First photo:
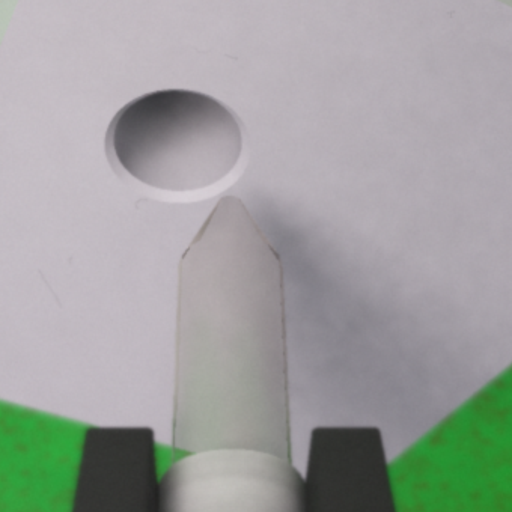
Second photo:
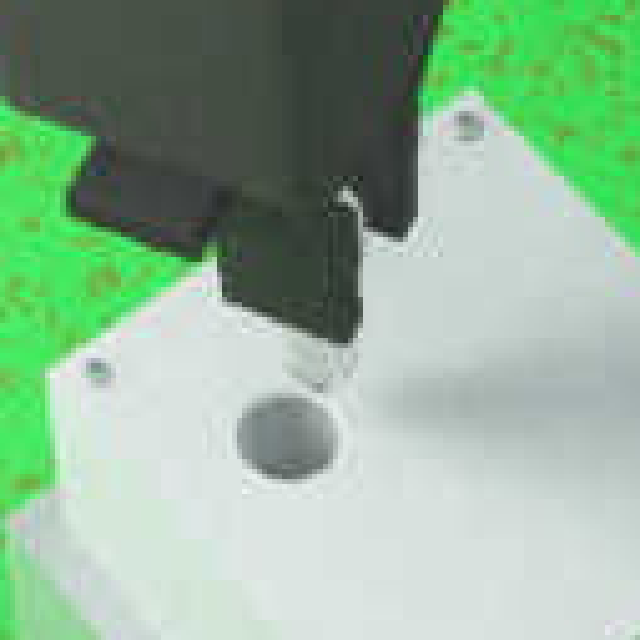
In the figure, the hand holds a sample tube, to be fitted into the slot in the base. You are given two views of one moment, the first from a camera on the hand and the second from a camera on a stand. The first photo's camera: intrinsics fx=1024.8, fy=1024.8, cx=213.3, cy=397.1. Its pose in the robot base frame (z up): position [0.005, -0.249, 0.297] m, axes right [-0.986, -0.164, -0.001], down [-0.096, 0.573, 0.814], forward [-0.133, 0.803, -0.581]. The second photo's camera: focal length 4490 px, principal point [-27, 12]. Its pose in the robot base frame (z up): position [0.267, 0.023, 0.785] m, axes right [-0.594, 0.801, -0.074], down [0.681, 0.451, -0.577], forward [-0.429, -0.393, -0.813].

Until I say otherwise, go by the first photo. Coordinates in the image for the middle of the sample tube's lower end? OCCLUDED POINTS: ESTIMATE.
[229, 204]
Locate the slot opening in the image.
[177, 149]
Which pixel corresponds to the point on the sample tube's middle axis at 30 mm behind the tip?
[231, 428]
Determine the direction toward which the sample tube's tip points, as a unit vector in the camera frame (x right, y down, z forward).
[0.00, -0.81, 0.58]
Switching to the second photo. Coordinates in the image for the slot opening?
[291, 434]
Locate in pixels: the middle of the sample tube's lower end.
[321, 386]
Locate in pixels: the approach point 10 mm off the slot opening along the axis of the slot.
[290, 400]
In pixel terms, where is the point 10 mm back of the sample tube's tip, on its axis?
[320, 351]
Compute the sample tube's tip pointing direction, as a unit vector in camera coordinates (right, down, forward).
[0.08, 0.58, 0.81]
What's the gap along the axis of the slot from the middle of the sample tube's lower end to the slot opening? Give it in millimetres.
6.5 mm
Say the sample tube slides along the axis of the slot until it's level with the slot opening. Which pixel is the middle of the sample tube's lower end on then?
[321, 408]
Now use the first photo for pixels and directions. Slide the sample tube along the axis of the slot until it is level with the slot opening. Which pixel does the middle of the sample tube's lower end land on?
[229, 164]
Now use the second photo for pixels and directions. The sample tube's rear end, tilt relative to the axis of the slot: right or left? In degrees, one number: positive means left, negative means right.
0.3
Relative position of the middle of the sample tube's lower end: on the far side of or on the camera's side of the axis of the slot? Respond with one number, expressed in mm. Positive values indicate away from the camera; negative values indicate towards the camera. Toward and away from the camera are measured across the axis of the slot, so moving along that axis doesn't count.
4.3
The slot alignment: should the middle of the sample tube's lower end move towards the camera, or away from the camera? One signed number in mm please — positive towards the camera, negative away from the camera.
4.3
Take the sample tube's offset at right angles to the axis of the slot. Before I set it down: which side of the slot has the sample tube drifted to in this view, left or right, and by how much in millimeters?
Right, 4.6 millimeters
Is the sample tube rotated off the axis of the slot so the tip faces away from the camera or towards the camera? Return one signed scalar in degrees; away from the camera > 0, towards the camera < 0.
0.1
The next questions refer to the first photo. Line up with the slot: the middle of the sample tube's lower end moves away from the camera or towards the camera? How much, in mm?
towards, 2.2 mm
